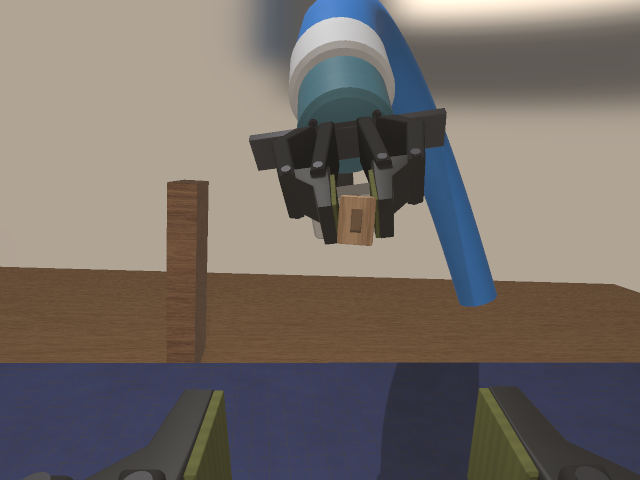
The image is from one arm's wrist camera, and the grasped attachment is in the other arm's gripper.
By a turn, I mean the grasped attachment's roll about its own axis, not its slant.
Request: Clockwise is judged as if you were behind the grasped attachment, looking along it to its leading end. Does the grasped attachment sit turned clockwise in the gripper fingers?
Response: No
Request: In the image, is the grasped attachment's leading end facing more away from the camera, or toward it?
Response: Toward
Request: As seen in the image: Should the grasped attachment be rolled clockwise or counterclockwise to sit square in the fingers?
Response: Counterclockwise
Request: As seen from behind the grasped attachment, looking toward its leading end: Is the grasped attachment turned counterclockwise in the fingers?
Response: Yes
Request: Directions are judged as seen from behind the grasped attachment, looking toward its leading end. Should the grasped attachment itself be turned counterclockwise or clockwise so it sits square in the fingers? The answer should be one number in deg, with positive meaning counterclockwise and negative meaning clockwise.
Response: -11.0
